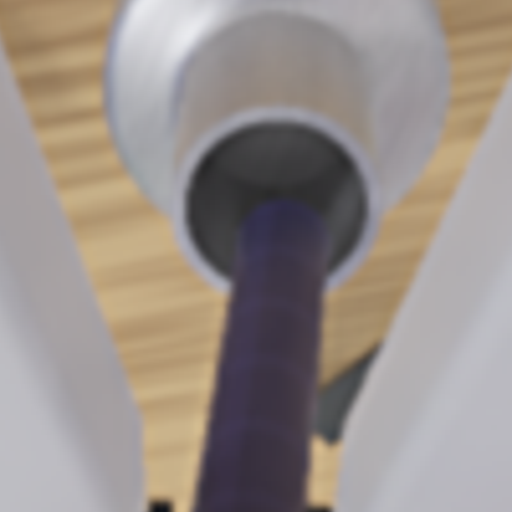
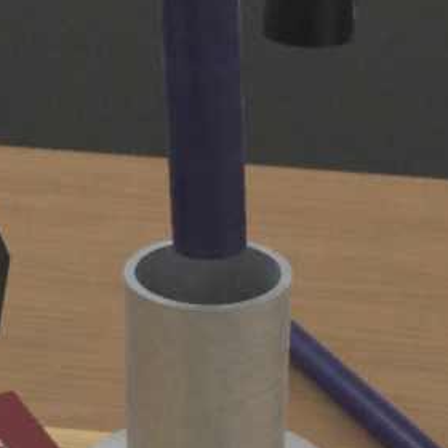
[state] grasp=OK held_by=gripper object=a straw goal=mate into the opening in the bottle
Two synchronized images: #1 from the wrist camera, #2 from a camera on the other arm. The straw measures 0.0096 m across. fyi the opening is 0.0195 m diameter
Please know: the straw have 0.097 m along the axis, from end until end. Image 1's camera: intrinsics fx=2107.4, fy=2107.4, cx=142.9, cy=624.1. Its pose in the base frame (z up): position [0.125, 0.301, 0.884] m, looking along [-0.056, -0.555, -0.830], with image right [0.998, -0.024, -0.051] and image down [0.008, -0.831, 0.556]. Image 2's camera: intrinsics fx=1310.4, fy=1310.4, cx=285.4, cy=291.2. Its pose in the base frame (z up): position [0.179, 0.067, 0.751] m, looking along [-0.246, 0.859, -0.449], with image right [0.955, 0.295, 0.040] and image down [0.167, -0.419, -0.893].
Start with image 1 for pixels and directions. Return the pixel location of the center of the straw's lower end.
(283, 243)
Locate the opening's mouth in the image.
(275, 208)
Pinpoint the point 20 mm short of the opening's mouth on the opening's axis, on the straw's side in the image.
(276, 289)
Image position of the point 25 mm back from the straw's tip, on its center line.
(269, 351)
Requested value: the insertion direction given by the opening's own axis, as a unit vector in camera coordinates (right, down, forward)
[0.05, -0.56, 0.83]
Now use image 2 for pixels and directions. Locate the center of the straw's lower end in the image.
(209, 244)
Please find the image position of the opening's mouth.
(208, 271)
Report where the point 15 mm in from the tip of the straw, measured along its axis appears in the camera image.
(205, 134)
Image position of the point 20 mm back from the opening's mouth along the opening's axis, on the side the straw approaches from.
(210, 127)
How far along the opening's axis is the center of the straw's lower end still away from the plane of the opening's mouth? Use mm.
4.8 mm
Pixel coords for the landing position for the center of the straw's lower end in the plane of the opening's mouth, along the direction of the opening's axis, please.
(209, 278)
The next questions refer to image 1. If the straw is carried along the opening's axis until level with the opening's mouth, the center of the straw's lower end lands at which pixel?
(283, 225)
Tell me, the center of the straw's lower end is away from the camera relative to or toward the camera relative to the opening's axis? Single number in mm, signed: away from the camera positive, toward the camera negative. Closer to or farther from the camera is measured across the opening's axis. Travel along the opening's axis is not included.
1.9
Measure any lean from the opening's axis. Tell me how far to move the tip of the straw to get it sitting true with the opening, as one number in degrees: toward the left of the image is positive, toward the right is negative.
3.2°
